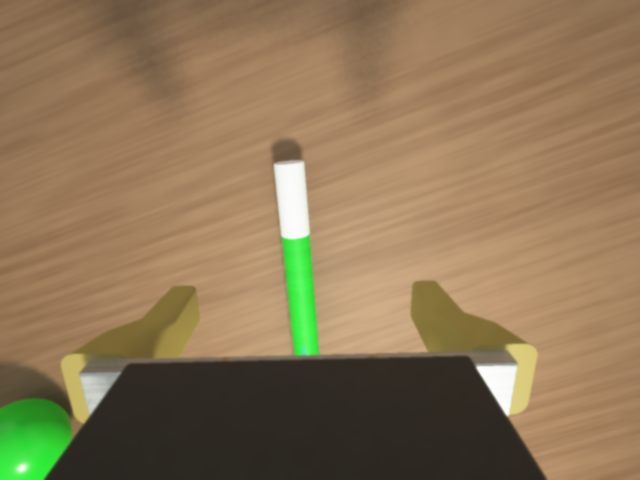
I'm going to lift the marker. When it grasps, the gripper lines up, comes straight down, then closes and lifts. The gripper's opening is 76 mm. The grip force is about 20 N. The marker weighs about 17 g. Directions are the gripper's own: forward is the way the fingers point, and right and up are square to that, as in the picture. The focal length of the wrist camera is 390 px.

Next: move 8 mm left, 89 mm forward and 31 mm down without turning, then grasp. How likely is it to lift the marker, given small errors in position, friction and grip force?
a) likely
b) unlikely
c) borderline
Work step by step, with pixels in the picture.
Open fingertips: (231, 280) and (358, 278)
Their height above the table: 5 mm
Way in: clear.
The fingers overlap it by 11 mm from their tips.
Width at the pads: 16 mm
Once gripped, the pads press on it head-on.
Weight: about 17 g
Center of mass: (300, 281), 0 mm horizontally from the middle of where it's gripped
The pads can hold that.
Answer: a
